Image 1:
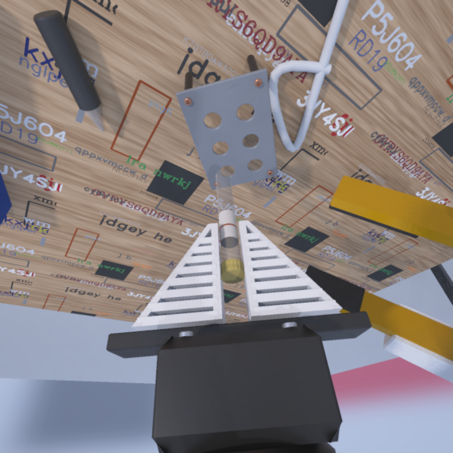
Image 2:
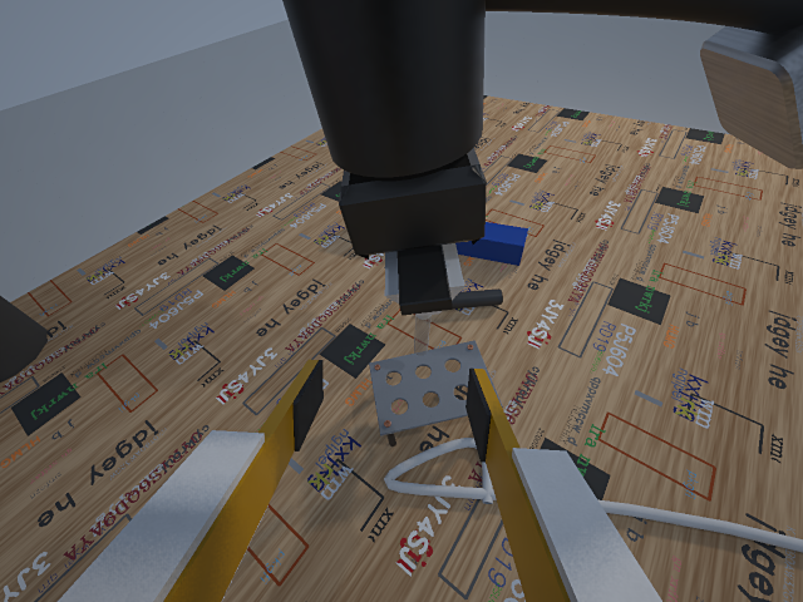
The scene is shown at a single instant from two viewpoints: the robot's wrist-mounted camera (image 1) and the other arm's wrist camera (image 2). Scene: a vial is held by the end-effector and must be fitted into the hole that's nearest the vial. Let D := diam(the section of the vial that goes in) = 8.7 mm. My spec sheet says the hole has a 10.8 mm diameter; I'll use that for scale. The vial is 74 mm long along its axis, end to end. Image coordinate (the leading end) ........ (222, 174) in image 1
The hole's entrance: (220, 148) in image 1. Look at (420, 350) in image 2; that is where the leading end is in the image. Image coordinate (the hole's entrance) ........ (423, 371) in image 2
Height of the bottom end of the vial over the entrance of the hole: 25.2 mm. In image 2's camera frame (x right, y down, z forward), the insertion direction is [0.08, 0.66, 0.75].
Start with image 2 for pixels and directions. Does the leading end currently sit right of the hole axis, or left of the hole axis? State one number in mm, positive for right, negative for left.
-0.8
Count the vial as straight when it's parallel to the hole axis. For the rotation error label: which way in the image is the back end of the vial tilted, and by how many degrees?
Right, 5°
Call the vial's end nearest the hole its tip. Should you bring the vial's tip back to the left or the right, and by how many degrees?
The right, 5°
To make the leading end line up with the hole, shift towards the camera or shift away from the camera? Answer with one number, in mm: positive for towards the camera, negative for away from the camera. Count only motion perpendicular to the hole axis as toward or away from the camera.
0.2
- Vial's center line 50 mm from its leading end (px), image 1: (228, 235)
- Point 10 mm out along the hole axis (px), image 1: (221, 158)
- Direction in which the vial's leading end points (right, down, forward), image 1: [-0.07, -0.72, 0.69]
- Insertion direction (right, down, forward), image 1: [-0.07, -0.78, 0.62]
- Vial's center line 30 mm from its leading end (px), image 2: (422, 320)
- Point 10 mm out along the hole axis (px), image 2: (422, 363)
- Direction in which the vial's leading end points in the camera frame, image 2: [0.00, 0.66, 0.75]
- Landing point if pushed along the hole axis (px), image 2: (422, 371)
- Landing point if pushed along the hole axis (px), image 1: (220, 149)
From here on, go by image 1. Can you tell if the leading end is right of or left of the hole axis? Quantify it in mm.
Left, 0.3 mm
